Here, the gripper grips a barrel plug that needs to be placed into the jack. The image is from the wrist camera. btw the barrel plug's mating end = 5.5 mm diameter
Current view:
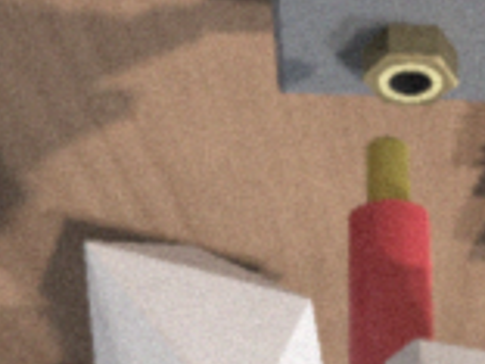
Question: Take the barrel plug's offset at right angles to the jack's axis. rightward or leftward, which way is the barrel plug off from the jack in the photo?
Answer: leftward

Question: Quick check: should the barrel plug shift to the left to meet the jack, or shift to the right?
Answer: It should shift to the right.

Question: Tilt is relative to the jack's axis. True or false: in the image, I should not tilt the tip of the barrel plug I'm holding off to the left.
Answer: True

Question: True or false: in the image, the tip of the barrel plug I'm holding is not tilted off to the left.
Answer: False

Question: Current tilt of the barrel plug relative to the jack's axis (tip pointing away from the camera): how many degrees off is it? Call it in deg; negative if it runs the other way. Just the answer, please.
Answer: -2
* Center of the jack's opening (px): [410, 83]
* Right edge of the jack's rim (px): [433, 83]
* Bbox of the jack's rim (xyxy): [387, 69, 433, 96]
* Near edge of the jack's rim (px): [410, 69]
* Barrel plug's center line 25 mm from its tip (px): [390, 323]
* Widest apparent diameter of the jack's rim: 46 px
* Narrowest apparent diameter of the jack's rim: 27 px
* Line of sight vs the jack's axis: 53 deg
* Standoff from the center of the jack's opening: 11.1 mm
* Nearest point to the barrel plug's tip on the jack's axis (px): [410, 149]
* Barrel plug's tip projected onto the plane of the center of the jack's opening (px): [388, 76]
